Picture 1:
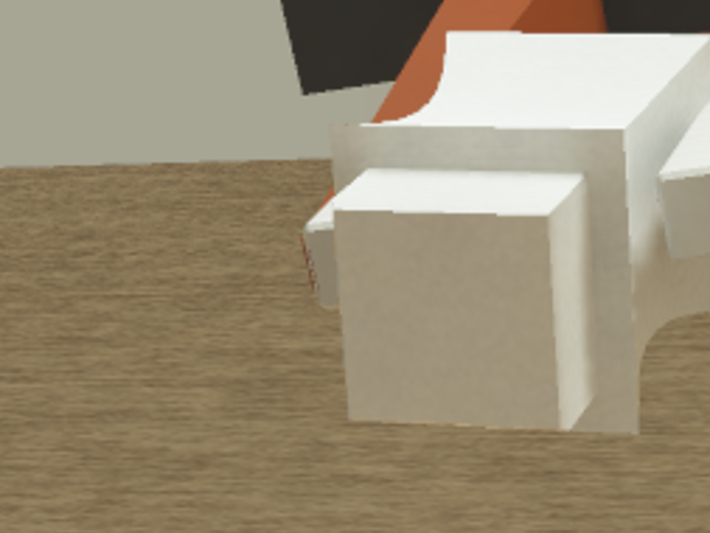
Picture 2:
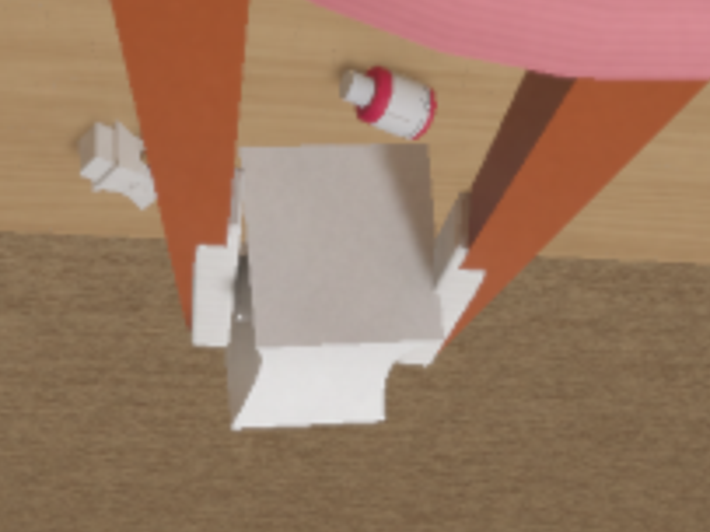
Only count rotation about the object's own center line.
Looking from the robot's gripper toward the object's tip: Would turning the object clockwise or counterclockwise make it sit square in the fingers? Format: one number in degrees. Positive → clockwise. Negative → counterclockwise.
9
